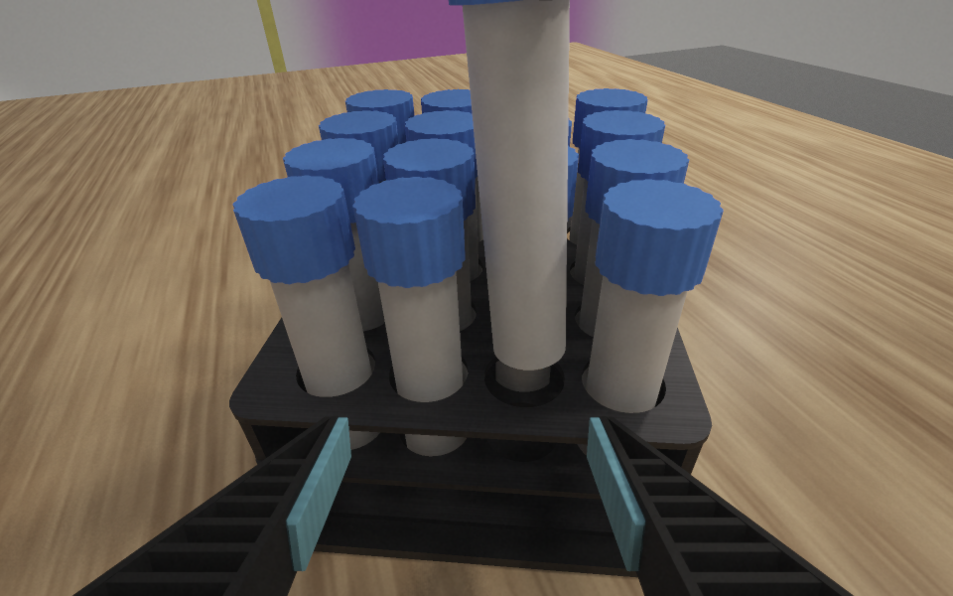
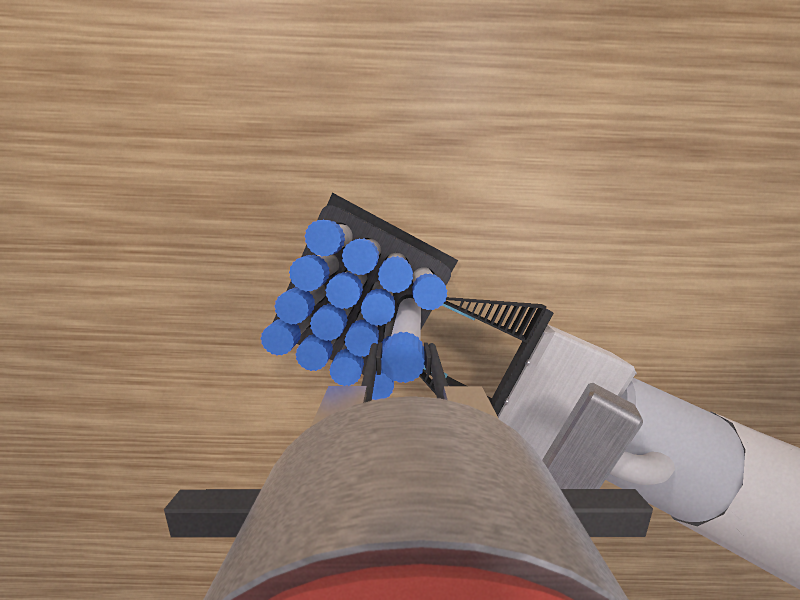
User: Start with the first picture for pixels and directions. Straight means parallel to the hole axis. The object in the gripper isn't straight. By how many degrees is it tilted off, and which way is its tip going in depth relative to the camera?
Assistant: 2.9°, tip toward the camera

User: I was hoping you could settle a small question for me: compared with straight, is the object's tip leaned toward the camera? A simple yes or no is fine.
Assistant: Yes

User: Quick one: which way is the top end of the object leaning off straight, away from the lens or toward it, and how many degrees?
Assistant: Away from the lens, 2.9°

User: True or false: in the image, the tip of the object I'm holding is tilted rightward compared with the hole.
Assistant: True

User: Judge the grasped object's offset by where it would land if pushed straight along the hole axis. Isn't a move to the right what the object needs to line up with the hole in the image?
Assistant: No
